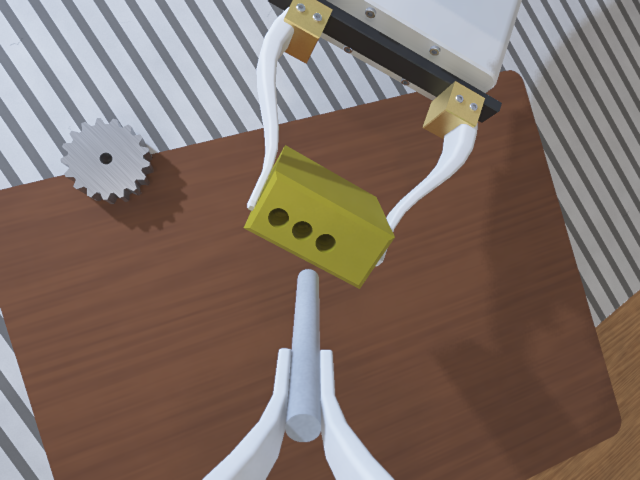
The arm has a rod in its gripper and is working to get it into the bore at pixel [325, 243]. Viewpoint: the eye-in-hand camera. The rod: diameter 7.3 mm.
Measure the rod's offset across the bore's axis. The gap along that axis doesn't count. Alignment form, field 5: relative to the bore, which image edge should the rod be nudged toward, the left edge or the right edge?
Right edge

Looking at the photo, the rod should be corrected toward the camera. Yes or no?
Yes

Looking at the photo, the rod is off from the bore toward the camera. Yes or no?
No
